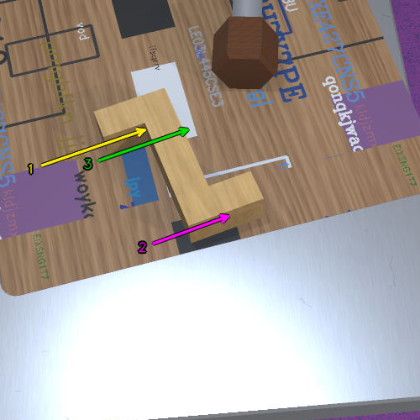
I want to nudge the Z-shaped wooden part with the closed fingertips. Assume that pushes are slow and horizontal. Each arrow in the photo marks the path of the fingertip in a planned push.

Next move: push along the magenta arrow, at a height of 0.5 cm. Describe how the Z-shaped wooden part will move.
It slides, and turns counterclockwise by about 25° (seen from above).
